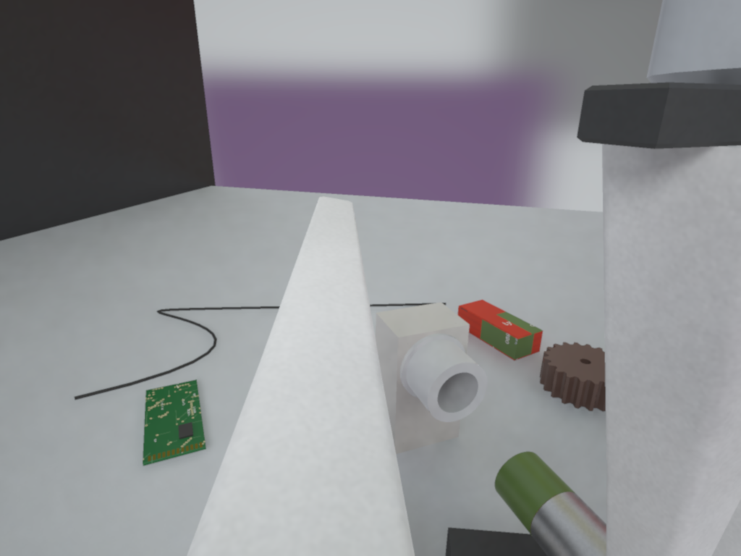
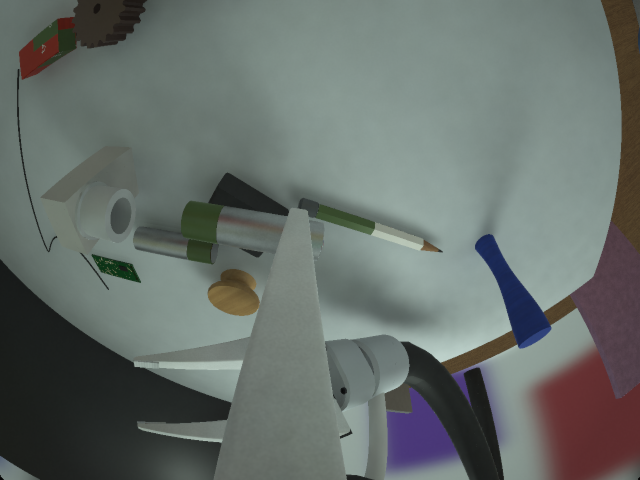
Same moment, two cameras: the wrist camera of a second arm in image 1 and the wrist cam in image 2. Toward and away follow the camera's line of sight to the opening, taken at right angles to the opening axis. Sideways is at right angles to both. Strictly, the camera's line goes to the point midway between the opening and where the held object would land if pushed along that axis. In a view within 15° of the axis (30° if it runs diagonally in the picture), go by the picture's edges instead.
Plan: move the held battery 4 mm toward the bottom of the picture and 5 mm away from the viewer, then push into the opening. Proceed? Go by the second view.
No. That move goes the wrong way. Shift the held battery 4 mm toward the bottom of the picture and 5 mm toward the viewer. Then guide it straight in.
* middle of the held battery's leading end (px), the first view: (517, 473)
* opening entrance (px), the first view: (458, 392)
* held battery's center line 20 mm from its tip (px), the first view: (560, 522)
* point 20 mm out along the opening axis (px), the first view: (487, 423)
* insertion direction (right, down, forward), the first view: [-0.35, -0.34, 0.87]
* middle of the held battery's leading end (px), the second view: (188, 219)
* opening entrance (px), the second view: (121, 215)
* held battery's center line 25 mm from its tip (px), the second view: (236, 227)
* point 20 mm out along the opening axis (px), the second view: (151, 221)
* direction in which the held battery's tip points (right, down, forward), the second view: [-0.98, -0.17, -0.14]
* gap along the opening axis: 38 mm
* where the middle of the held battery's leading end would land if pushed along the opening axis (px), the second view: (127, 208)
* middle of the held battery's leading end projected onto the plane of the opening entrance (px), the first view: (457, 406)
